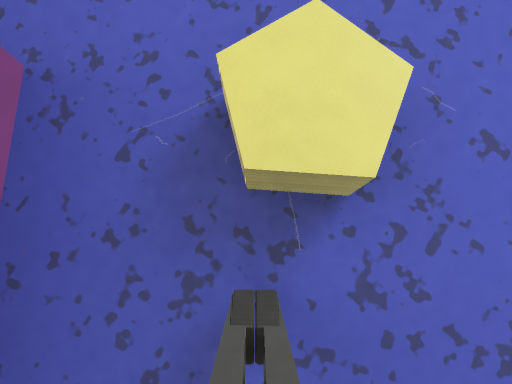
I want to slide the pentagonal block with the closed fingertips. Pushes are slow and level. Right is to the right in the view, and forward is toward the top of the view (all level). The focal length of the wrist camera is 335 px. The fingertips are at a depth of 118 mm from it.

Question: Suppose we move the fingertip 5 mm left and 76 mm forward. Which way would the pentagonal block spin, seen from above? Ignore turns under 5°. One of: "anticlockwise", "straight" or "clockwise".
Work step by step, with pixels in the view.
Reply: The push goes from (254, 305) to (242, 104).
In the view, it goes mostly up.
The center of mass is at (306, 110). Projected to the push's height, it's at (304, 116).
The push's line passes left of the center of mass.
Pushing up, left of the center of mass, turns it clockwise.
Answer: clockwise
